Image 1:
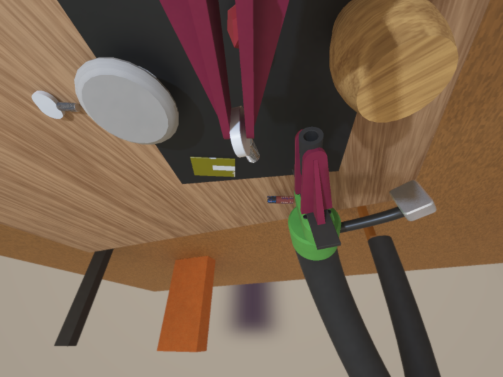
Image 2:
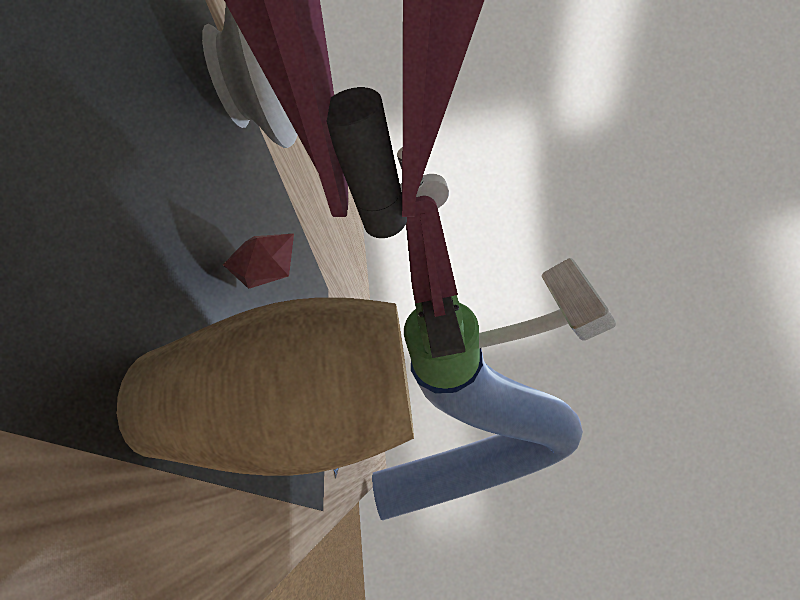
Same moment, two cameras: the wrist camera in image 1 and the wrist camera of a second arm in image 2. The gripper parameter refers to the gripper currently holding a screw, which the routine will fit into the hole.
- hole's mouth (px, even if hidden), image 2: [385, 221]
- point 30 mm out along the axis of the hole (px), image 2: [397, 263]
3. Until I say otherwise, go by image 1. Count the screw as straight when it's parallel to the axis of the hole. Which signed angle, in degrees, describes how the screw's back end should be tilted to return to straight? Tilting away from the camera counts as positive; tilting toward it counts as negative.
+7°
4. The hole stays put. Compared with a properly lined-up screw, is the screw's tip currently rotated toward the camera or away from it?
The tip is rotated 7° away from the camera.
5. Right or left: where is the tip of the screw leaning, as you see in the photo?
right
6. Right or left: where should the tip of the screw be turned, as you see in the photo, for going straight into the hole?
left
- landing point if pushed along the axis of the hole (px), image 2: [405, 147]
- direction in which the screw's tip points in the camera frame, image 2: [-0.27, -0.41, -0.87]
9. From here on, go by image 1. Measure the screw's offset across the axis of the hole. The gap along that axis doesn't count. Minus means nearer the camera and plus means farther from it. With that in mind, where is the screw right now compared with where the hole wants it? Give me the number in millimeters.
-13 mm
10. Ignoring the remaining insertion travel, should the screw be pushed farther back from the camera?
Yes.
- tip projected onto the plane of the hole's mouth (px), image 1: [254, 159]
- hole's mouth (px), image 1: [310, 135]
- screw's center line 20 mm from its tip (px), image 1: [246, 142]
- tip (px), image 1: [253, 157]
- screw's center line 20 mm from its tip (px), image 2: [415, 182]
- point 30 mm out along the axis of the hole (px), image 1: [311, 102]
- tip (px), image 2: [405, 152]
